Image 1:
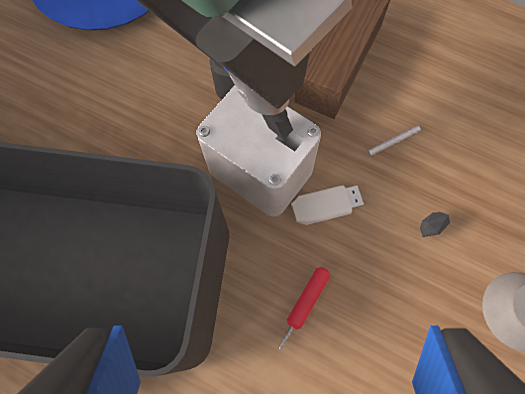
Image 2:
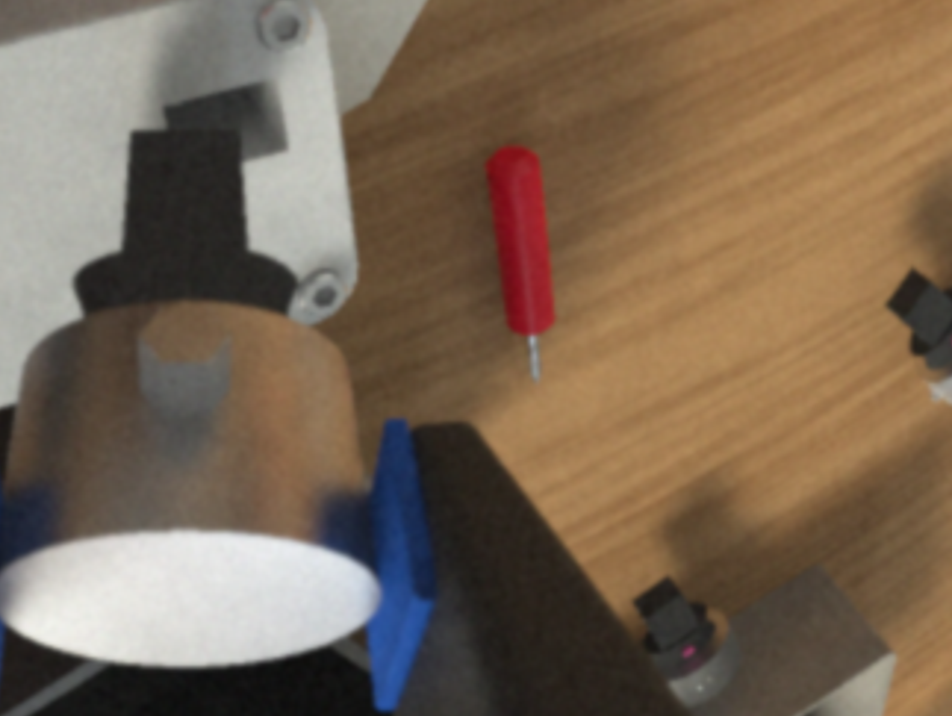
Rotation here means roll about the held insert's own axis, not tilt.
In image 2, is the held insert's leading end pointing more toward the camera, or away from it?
Away
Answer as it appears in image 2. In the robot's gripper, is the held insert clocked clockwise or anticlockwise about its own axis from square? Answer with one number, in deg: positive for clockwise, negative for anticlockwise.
0
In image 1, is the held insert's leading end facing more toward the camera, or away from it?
Away
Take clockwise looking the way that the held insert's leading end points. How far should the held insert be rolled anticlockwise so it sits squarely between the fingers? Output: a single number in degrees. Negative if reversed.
0
